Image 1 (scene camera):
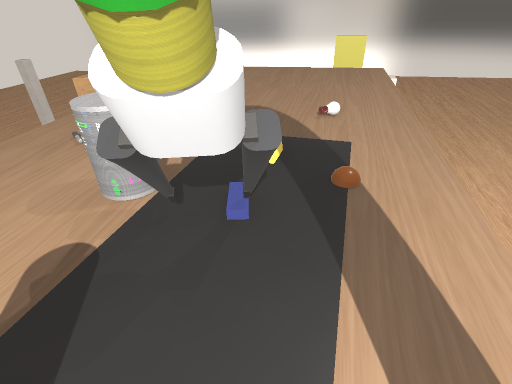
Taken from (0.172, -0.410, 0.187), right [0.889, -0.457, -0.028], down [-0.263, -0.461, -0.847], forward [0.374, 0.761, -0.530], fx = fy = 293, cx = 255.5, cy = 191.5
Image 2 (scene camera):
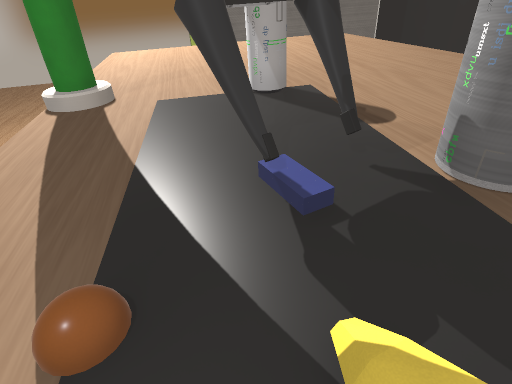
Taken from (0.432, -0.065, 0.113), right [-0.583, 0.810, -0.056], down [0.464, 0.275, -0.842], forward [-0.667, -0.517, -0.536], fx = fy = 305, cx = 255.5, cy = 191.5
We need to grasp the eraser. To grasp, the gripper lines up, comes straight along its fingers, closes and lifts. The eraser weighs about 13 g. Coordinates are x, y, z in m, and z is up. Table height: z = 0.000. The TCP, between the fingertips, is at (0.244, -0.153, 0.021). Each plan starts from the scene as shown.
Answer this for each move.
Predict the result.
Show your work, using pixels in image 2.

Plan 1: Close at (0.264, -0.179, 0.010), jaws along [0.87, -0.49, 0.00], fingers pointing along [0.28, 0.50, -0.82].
Open fingertips: (228, 173) and (311, 151)
Their height above the table: 0.010 m
Way in: clear.
The fingers overlap it by 0.003 m from their tips.
Width at the pads: 0.022 m
Once gripped, the pads press on it head-on.
Weight: about 13 g
Center of mass: (292, 181)
The pads can hold that.
Answer: It's held firmly, and lifts cleanly.

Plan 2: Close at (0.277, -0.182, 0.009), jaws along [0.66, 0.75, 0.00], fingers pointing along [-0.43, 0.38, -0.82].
Open fingertips: (248, 149) and (270, 193)
Their height above the table: 0.009 m
Way in: clear.
The fingers overlap it by 0.002 m from their tips.
They meet a corner or a slope.
That's too steep for friction to hold.
Answer: It slips out as the fingers close.

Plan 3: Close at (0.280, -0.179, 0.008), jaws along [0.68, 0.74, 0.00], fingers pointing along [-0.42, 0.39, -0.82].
Open fingertips: (251, 153) and (272, 199)
Their height above the table: 0.008 m
Way in: clear.
The fingers overlap it by 0.004 m from their tips.
They meet a corner or a slope.
That's too steep for friction to hold.
Answer: It slips out as the fingers close.

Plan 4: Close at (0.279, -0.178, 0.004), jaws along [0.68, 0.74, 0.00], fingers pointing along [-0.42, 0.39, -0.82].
Open fingertips: (252, 156) and (273, 203)
Their height above the table: 0.004 m
Way in: clear.
The fingers overlap it by 0.006 m from their tips.
They meet a corner or a slope.
That's too steep for friction to hold.
Answer: It slips out as the fingers close.

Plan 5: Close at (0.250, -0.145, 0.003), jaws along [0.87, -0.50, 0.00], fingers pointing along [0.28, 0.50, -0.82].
Open fingertips: (278, 184) and (359, 161)
Their height above the table: 0.003 m
Way in: a finger hits the eraser at (265, 168).
Answer: A finger hits the eraser on the way in.

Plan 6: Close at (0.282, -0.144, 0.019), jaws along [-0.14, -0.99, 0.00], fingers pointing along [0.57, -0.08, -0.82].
Open fingertips: (261, 157) and (352, 190)
Their height above the table: 0.019 m
Way in: clear.
Between the pads: nothing. They close 0.005 m short of it.
Answer: The fingers miss it, and close on air.

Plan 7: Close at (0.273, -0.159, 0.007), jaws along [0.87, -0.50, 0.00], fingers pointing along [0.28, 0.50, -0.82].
Open fingertips: (241, 190) and (329, 165)
Their height above the table: 0.007 m
Way in: clear.
The fingers overlap it by 0.010 m from their tips.
Width at the pads: 0.023 m
Once gripped, the pads press on it head-on.
Weight: about 13 g
Center of mass: (292, 181)
The pads can hold that.
Answer: It's held firmly, and lifts cleanly.

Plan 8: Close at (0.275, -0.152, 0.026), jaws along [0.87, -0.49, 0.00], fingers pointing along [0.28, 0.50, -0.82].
Open fingertips: (247, 168) and (341, 144)
Their height above the table: 0.026 m
Way in: clear.
Between the pads: nothing. They close 0.014 m short of it.
Answer: The fingers miss it, and close on air.
